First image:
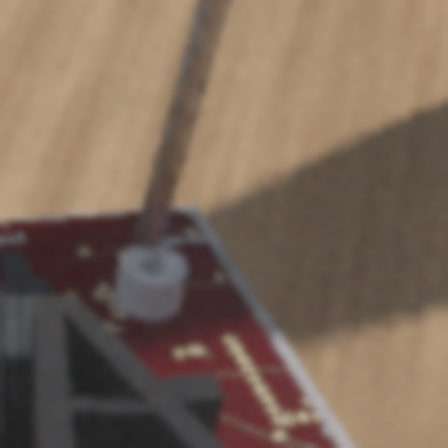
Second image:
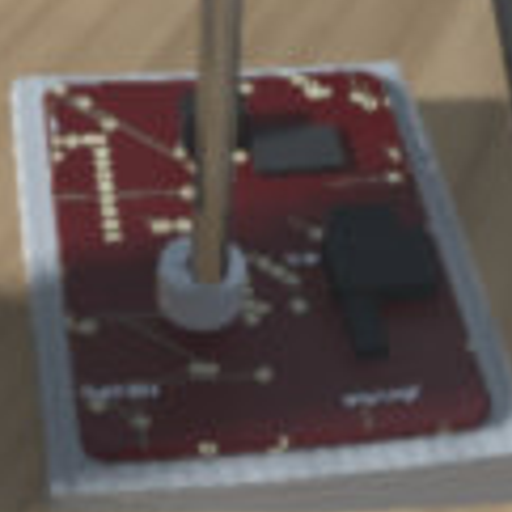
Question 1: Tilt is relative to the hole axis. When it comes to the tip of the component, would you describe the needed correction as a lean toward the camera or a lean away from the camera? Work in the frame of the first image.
Toward

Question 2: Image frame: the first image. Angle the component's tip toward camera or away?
toward

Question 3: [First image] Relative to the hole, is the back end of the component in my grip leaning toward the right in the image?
Yes

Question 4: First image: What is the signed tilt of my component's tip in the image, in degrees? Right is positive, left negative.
-3°

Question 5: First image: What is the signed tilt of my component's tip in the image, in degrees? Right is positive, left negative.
-3°

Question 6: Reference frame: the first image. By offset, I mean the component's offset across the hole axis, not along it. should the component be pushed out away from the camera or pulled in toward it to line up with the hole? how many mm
pulled in toward the camera, 2.6 mm

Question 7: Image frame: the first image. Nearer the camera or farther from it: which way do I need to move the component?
Nearer the camera.

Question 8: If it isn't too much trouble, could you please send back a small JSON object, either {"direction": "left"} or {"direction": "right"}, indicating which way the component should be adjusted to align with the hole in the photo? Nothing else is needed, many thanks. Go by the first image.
{"direction": "right"}

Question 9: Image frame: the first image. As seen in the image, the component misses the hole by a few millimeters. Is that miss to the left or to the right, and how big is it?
To the left, 1.6 mm
